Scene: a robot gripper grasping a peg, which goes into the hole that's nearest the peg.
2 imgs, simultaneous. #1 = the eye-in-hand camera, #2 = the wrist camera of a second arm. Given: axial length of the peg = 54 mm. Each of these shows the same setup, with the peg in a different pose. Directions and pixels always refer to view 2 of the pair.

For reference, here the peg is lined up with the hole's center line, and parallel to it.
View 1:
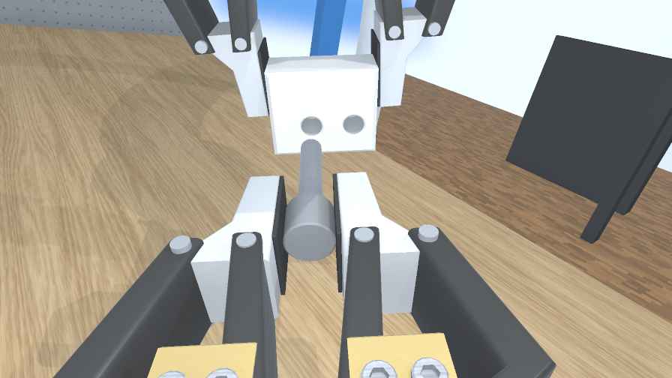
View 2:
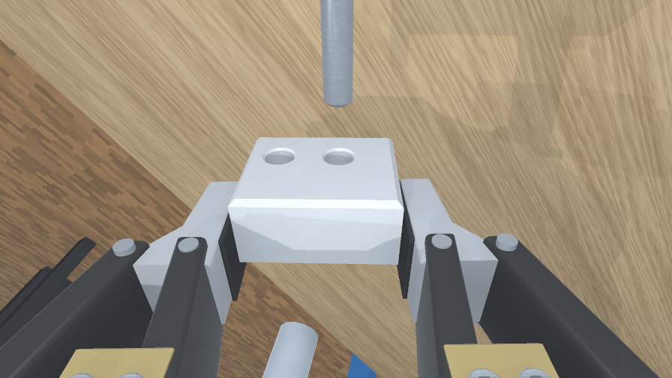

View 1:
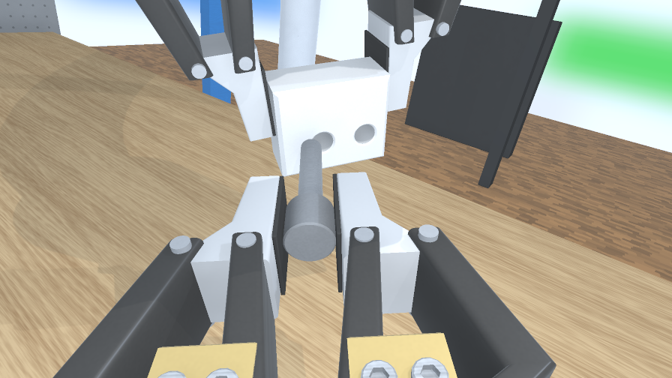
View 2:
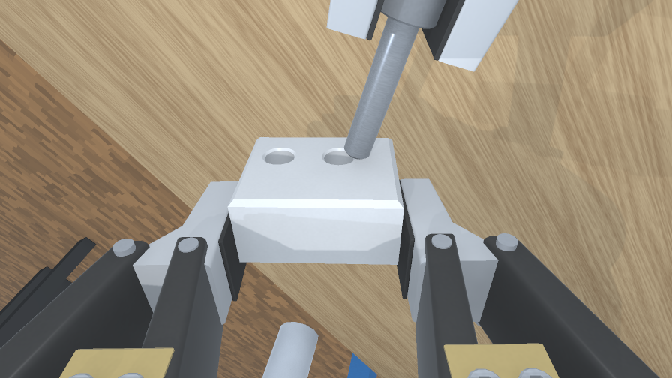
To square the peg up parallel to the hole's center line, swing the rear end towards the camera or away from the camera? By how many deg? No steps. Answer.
Away, 4°
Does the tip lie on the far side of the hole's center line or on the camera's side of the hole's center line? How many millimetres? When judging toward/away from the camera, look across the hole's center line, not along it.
0 mm
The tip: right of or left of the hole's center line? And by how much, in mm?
Right, 5 mm
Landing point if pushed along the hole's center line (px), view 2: x=355, y=156
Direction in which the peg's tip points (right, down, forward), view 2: [-0.26, 0.75, 0.61]

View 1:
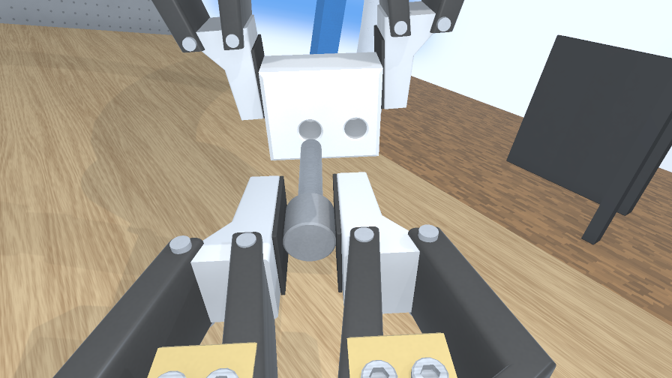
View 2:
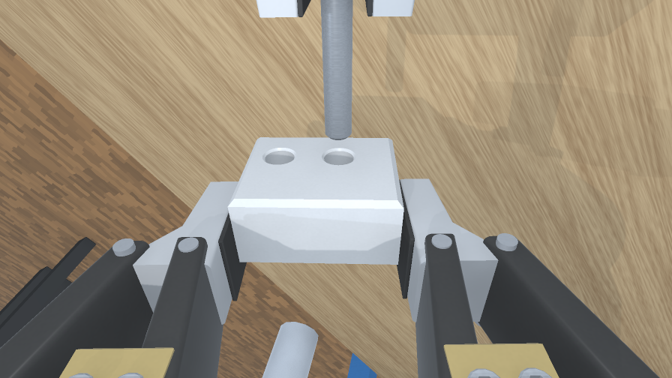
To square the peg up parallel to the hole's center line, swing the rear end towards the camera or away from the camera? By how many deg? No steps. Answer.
0°
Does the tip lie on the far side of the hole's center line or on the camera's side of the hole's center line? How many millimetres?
Far side, 4 mm
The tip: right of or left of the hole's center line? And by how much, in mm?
0 mm
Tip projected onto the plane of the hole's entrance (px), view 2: x=338, y=149
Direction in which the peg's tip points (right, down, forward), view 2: [0.01, 0.82, 0.57]

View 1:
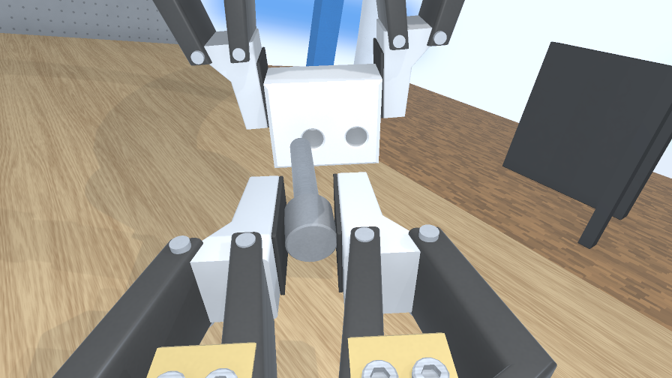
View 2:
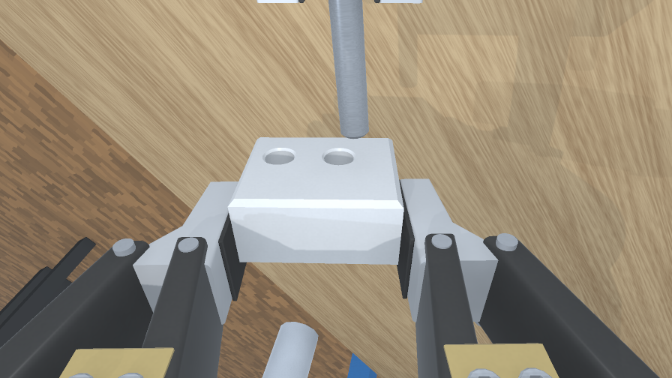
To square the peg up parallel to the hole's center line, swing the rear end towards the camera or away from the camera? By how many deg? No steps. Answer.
Towards, 2°
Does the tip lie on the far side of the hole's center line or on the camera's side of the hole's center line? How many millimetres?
Camera's side, 2 mm
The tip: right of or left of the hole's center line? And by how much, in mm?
Right, 5 mm
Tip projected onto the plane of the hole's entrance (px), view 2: x=354, y=159
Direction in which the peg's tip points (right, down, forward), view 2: [0.09, 0.84, 0.54]

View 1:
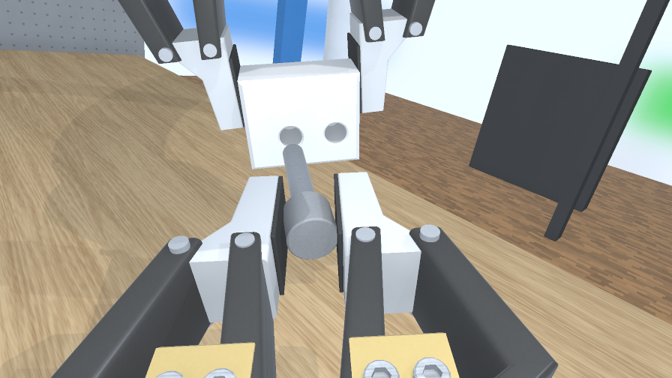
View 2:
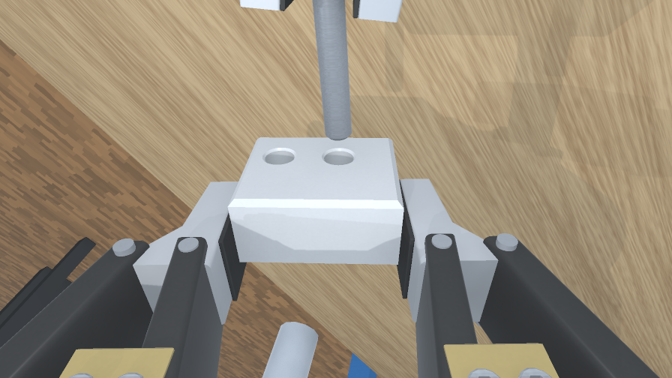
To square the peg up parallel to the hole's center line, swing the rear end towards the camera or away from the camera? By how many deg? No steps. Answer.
Away, 1°
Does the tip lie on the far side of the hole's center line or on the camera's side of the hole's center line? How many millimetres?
Far side, 4 mm
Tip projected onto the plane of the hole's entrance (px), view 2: x=338, y=150
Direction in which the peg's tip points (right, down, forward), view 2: [0.07, 0.81, 0.58]

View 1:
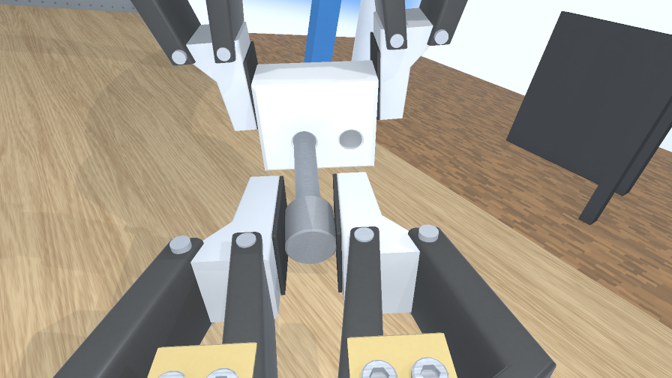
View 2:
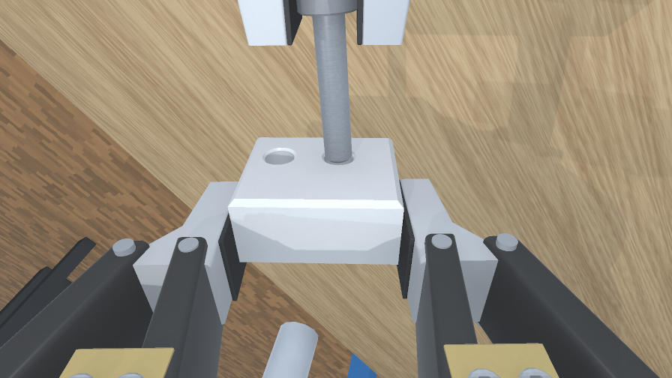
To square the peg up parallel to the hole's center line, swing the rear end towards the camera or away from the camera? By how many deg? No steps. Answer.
Towards, 3°
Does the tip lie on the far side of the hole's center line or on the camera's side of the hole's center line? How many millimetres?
Camera's side, 2 mm
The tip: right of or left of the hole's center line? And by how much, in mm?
0 mm
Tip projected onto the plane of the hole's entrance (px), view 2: x=338, y=159
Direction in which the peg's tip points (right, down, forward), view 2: [0.07, 0.84, 0.53]
